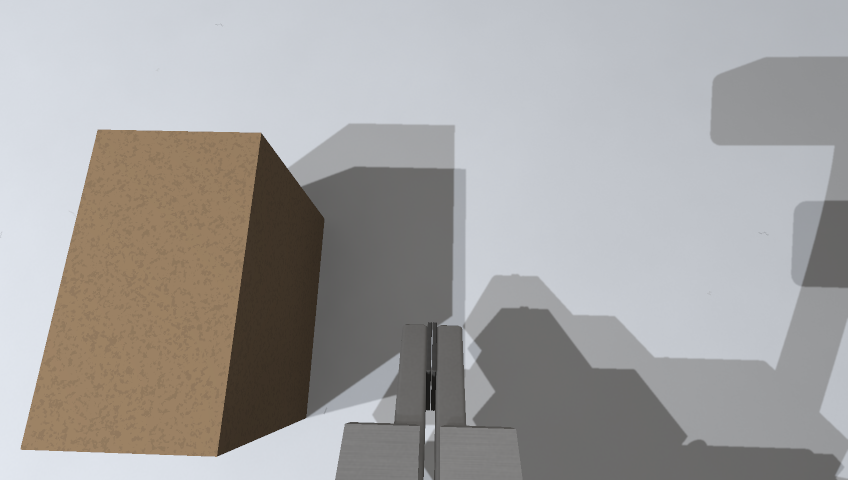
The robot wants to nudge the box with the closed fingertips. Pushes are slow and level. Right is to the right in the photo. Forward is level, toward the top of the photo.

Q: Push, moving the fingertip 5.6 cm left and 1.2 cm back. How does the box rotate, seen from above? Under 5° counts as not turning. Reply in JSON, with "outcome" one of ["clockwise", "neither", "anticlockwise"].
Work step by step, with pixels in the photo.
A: The push goes from (431, 343) to (240, 383).
In the photo, it goes mostly left.
The center of mass is at (219, 298).
The push's line passes below the center of mass.
Pushing left, below the center of mass, turns it clockwise.
Answer: {"outcome": "clockwise"}

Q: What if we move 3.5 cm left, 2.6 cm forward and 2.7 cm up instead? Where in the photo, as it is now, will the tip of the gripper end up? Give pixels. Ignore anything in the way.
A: (293, 234)

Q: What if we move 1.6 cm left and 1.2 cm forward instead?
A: (378, 302)

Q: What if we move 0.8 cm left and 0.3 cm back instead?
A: (406, 352)

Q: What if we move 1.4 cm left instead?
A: (383, 343)

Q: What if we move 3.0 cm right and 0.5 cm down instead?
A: (528, 343)
